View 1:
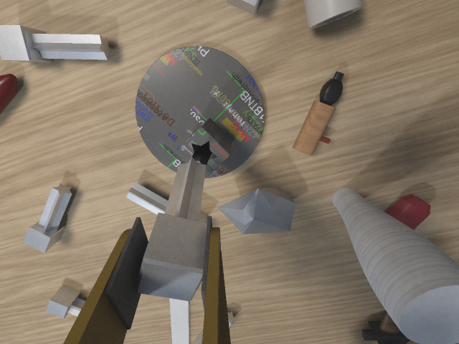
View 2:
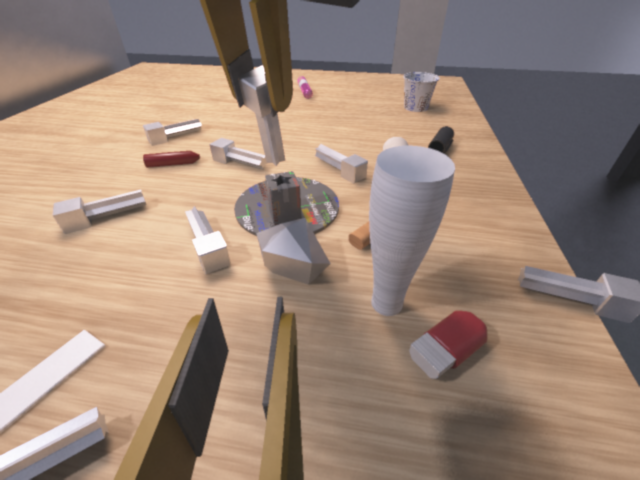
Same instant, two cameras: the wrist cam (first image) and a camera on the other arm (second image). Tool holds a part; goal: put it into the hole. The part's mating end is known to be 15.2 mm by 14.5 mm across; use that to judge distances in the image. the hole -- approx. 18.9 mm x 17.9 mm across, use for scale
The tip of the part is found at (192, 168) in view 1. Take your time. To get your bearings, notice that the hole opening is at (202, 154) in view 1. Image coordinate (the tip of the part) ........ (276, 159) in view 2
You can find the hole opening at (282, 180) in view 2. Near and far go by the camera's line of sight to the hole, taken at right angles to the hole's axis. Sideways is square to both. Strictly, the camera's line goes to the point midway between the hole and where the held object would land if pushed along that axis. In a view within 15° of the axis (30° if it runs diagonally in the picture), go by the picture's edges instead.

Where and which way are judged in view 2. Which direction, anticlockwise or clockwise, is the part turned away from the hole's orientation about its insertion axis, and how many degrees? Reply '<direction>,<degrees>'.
anticlockwise,25
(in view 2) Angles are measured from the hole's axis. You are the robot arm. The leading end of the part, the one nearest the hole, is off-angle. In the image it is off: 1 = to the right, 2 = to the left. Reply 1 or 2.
1
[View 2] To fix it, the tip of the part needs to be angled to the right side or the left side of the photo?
It needs to be angled to the left side.
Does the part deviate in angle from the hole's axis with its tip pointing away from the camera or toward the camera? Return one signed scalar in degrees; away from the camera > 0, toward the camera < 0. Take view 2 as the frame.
14
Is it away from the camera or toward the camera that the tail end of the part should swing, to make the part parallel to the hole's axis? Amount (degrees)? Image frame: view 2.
away, 14 deg
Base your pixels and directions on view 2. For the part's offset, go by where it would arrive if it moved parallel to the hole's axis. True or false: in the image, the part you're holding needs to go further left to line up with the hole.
False
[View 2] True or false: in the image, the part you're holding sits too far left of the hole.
True
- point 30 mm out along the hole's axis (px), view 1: (192, 170)
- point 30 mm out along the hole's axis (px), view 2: (279, 146)
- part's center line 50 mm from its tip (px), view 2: (264, 102)
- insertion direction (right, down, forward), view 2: [0.00, 0.76, 0.64]
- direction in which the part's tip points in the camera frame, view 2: [0.04, 0.59, 0.81]
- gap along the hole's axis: 19.5 mm
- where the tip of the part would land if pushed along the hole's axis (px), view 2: (278, 180)
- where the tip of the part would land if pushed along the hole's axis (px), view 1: (199, 157)
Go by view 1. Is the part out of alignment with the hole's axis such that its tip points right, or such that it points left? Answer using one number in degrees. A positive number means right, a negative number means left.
-11
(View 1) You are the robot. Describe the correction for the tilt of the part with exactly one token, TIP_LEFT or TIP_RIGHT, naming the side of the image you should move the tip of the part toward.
TIP_RIGHT
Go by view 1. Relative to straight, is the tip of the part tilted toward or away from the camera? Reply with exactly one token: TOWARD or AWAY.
TOWARD
